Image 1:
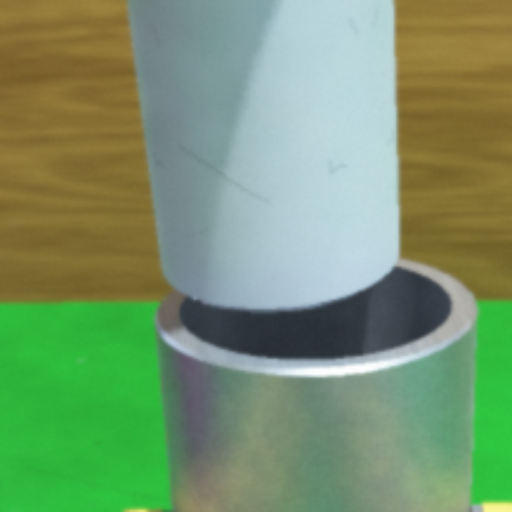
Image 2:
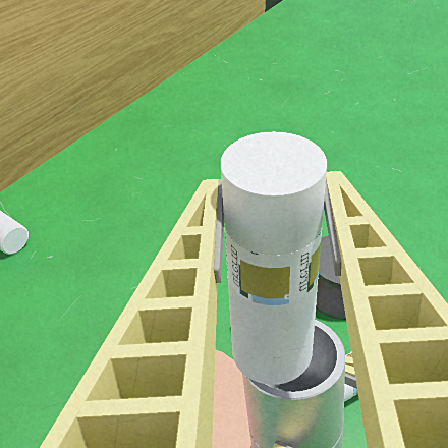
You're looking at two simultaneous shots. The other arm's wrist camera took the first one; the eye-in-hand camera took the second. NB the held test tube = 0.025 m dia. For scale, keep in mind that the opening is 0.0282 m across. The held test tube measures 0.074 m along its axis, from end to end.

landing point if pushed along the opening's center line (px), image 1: [281, 287]
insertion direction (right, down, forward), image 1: [0.03, 0.85, 0.53]
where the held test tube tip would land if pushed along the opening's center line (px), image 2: [272, 356]
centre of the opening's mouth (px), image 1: [315, 305]
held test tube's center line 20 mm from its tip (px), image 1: [266, 73]
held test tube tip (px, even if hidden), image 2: [272, 351]
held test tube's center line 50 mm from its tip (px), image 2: [273, 236]
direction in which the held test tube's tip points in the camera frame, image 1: [0.06, 0.80, 0.59]
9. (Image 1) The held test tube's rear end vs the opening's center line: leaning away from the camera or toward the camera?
toward
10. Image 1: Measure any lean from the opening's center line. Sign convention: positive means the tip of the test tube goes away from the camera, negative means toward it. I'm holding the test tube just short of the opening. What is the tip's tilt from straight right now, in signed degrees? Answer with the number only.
4.4
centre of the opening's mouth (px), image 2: [292, 354]
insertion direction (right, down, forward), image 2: [0.07, 0.80, 0.60]
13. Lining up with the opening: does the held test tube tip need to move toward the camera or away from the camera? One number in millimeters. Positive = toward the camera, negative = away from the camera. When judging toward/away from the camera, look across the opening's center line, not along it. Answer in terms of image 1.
+5.4
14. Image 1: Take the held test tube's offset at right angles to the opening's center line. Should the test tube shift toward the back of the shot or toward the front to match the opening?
Toward the front
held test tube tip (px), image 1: [280, 264]
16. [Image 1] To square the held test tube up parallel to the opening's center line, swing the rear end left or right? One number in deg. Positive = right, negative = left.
+1.8
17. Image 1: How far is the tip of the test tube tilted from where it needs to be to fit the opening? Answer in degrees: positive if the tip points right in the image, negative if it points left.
+1.8°
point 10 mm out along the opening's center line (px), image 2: [291, 333]
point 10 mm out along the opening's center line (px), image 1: [312, 210]
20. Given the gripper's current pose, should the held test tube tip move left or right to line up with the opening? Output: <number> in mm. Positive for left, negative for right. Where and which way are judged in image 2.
-6.3
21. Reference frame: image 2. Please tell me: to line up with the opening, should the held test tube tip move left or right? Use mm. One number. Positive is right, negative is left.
+6.3
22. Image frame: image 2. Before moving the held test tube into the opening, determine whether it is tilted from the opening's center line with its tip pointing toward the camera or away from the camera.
away
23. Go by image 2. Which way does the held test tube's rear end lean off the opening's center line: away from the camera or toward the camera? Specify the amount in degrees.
toward, 3.6 degrees
